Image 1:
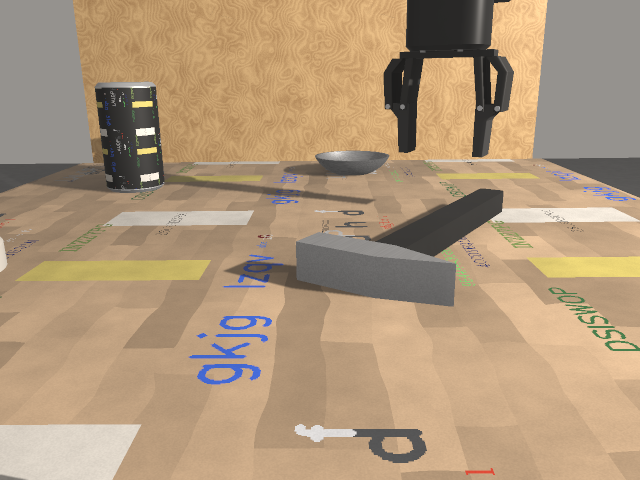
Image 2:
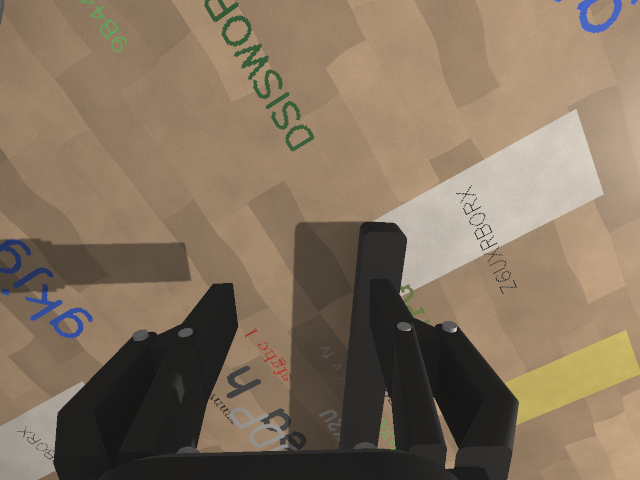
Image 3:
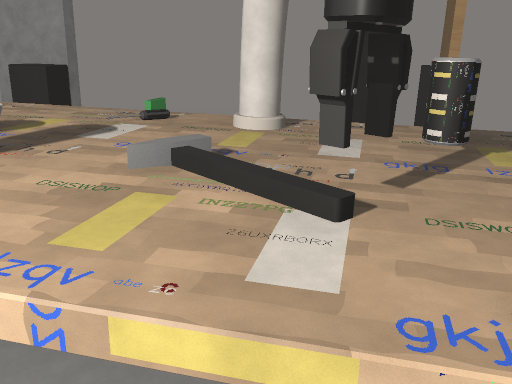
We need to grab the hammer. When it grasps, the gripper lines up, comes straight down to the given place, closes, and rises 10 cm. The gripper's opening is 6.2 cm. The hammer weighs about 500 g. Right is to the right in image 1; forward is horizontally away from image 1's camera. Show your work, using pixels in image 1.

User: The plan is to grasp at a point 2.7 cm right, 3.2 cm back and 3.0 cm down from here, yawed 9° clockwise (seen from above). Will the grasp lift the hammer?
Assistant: Open fingertips: (446, 187) and (511, 195)
Their height above the table: 2.4 cm
Way in: clear.
Between the pads: nothing. They close 0.5 cm short of it.
Answer: No.
